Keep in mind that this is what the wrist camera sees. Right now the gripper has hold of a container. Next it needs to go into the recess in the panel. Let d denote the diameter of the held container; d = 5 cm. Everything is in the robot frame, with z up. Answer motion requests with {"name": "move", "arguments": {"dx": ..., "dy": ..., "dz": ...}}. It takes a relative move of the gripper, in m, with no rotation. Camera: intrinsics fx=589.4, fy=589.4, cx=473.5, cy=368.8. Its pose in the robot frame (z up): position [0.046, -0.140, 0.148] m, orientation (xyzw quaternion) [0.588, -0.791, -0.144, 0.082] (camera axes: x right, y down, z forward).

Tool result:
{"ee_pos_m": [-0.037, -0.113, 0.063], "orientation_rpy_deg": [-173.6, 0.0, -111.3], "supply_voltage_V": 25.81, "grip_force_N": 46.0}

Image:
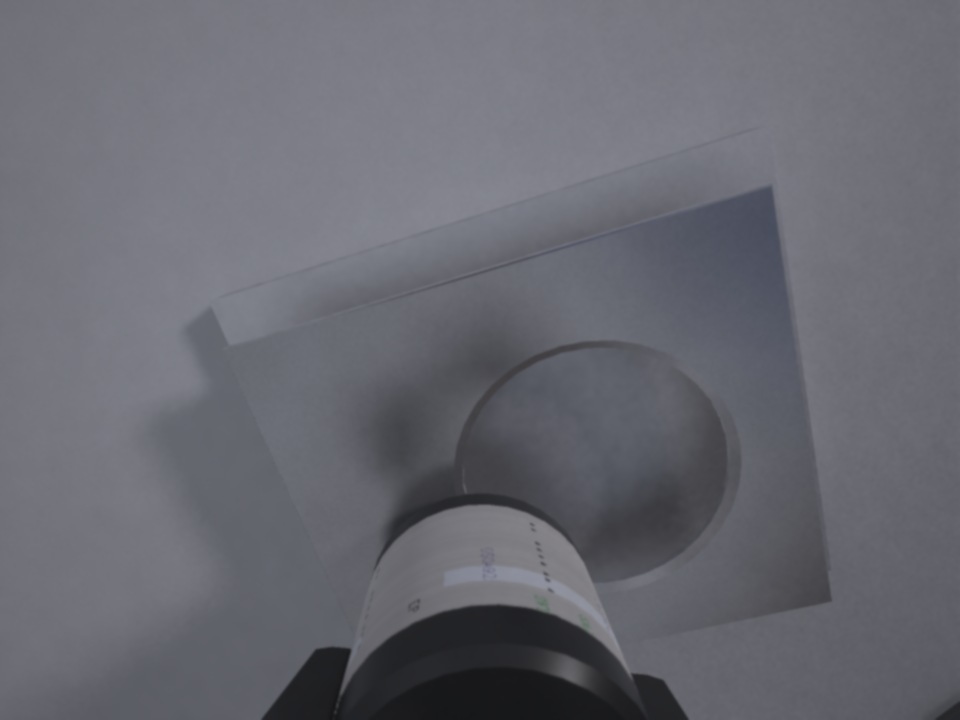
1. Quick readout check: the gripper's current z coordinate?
0.063
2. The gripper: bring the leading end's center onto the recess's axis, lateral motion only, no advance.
{"name": "move", "arguments": {"dx": 0.019, "dy": -0.033, "dz": 0.000}}
